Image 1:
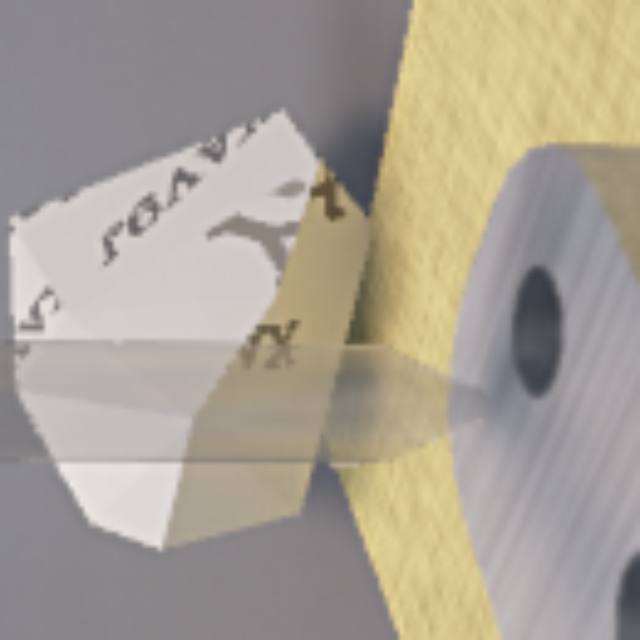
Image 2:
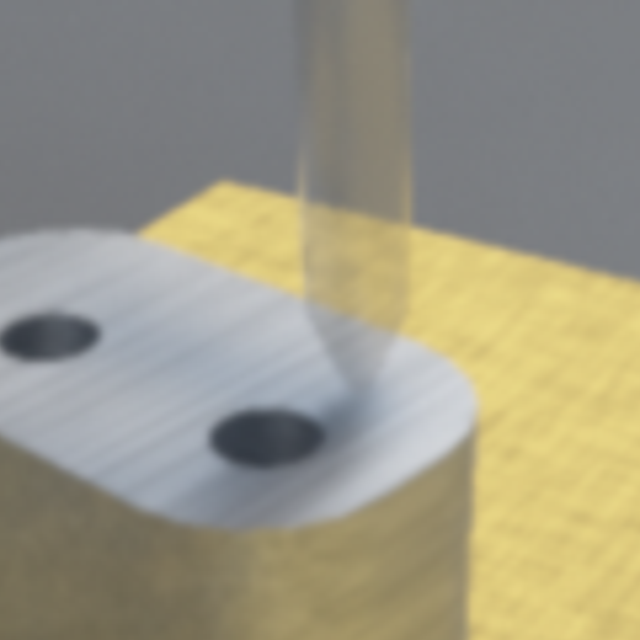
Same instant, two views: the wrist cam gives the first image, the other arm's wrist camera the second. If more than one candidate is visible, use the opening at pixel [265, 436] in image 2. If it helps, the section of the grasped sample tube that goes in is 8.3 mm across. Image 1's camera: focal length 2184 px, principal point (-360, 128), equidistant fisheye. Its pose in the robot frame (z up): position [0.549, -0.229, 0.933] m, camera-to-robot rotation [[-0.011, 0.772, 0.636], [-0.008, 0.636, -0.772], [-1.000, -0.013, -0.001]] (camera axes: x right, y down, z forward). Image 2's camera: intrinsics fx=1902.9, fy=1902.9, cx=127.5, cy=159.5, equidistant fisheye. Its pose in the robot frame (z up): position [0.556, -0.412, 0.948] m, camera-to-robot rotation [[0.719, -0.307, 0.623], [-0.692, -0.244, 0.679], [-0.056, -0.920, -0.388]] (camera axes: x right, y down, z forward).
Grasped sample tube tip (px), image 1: (481, 404)
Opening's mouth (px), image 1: (537, 331)
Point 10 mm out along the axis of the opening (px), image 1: (401, 333)
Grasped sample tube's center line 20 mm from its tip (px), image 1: (214, 403)
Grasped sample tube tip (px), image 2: (358, 386)
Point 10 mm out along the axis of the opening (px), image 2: (262, 321)
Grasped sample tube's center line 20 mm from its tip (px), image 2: (354, 153)
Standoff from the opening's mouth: 1.1 mm
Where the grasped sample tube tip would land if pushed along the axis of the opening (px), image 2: (358, 398)
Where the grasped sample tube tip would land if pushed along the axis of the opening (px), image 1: (495, 404)
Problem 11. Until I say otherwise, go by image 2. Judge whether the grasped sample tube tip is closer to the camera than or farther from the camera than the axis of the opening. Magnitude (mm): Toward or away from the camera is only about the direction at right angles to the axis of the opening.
5.6 mm farther
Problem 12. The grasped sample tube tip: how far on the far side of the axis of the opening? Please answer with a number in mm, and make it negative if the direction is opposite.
5.6
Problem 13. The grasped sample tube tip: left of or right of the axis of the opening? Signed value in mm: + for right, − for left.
7.2
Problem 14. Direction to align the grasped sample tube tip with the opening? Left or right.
Left
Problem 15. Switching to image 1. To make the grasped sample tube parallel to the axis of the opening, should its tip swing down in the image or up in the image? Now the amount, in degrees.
1° up
